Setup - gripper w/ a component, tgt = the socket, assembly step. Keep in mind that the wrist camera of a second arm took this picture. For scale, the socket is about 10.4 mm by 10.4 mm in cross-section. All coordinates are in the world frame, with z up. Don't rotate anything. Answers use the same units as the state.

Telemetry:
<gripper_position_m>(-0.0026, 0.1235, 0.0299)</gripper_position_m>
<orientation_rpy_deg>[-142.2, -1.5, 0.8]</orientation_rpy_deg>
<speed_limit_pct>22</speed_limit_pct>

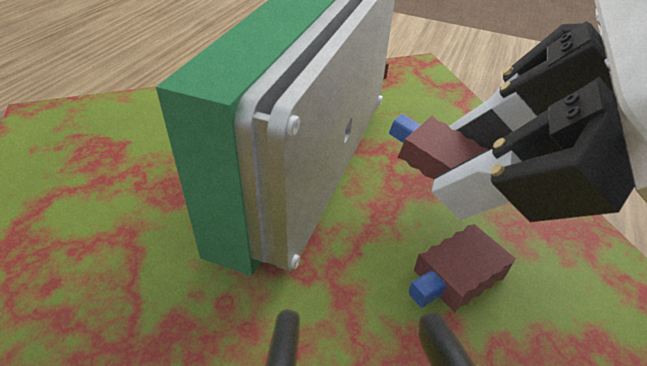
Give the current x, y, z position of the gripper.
(-0.0026, 0.1235, 0.0299)
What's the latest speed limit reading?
22%
